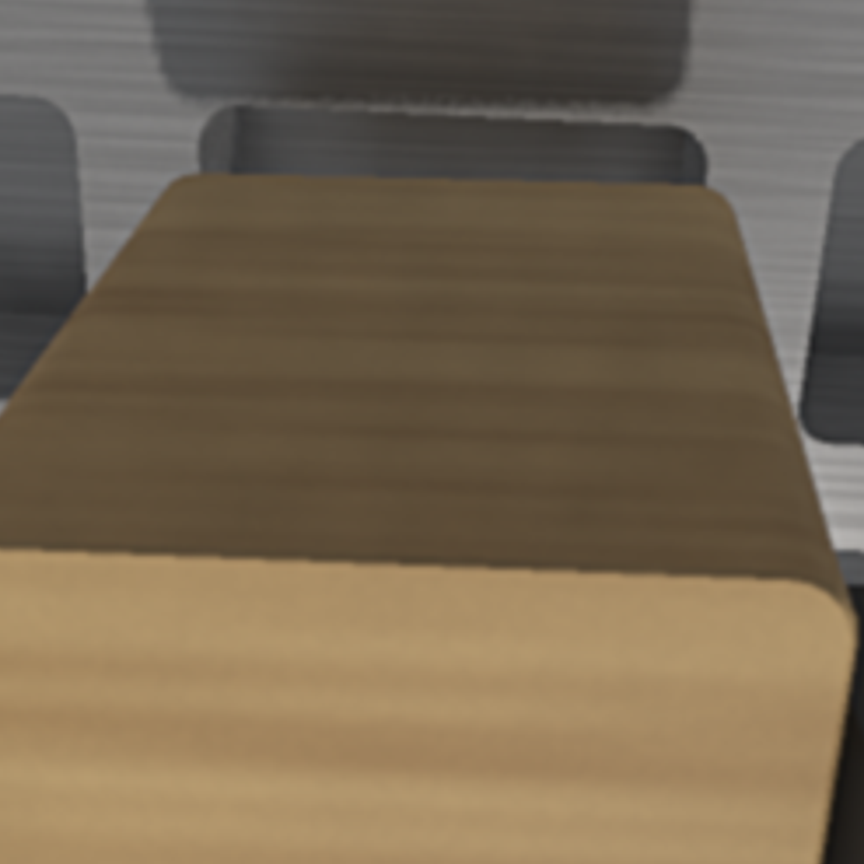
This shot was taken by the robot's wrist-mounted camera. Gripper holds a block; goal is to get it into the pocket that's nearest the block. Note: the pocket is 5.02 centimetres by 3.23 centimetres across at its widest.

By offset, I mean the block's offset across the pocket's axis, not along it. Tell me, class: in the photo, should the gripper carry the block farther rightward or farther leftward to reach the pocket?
It should carry it farther leftward.
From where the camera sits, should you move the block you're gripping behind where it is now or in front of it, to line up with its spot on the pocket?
Behind
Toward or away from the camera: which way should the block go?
Away from the camera
